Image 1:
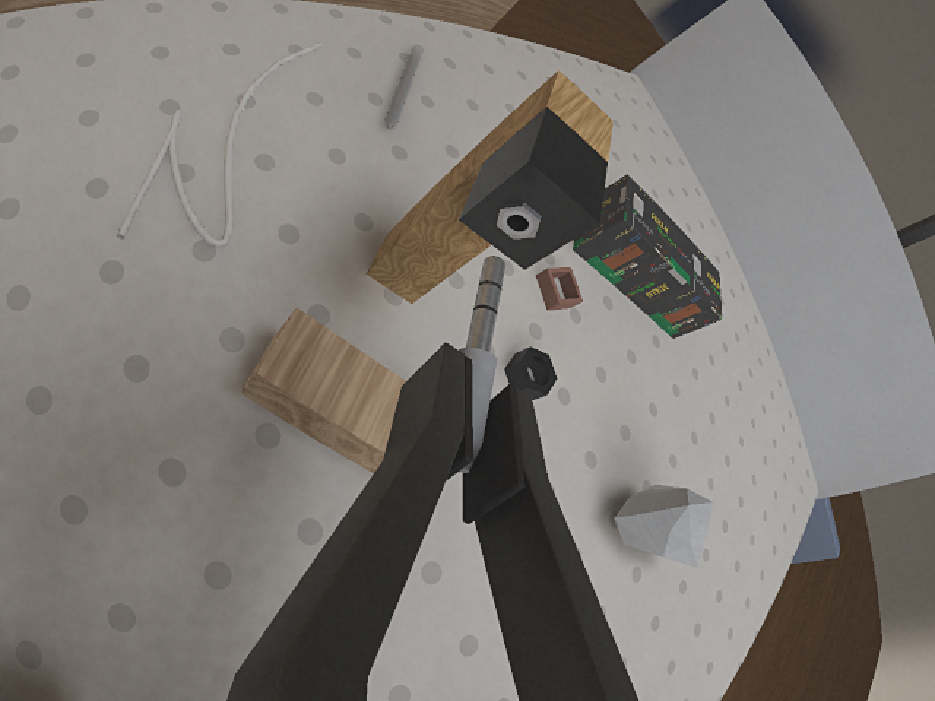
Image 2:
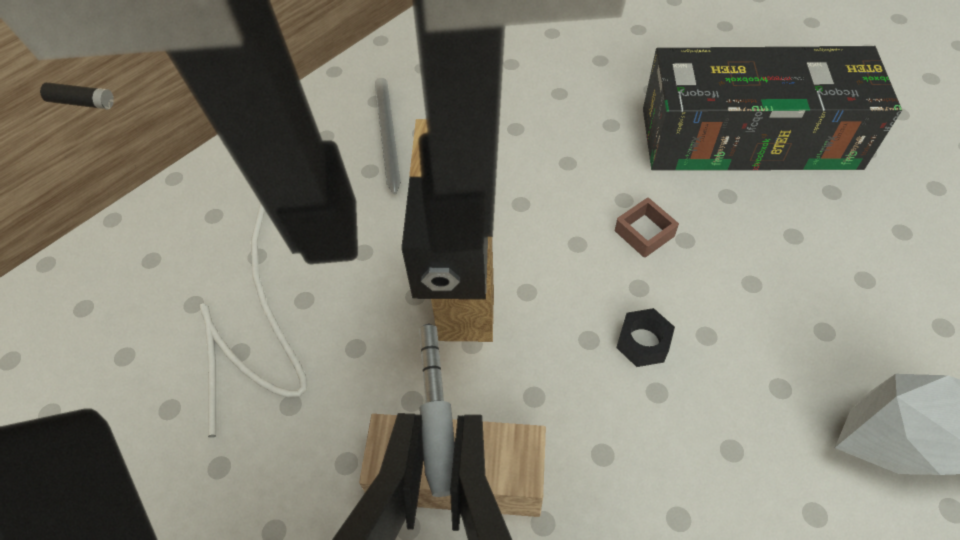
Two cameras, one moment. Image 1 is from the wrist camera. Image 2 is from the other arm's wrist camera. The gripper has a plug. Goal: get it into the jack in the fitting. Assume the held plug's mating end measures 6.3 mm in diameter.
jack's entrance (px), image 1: (517, 223)
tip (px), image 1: (495, 260)
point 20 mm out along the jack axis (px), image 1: (503, 269)
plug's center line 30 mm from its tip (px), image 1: (476, 357)
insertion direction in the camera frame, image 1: [0.27, -0.81, 0.52]
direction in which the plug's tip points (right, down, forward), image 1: [0.18, -0.89, 0.41]
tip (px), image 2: (427, 326)
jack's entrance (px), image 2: (440, 281)
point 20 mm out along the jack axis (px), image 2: (436, 329)
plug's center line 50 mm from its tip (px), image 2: (440, 465)
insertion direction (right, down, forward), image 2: [0.03, -0.84, 0.54]
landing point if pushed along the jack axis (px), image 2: (431, 281)
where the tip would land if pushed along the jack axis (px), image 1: (509, 216)
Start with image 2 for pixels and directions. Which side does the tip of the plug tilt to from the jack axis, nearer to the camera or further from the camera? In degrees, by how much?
nearer, 2°
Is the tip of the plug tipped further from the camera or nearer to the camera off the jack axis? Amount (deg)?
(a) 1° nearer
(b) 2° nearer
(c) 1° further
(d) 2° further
b
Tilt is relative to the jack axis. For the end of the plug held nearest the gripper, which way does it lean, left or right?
right
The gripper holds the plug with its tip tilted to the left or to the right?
The tip is tilted to the left.
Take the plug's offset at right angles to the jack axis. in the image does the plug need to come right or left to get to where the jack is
right
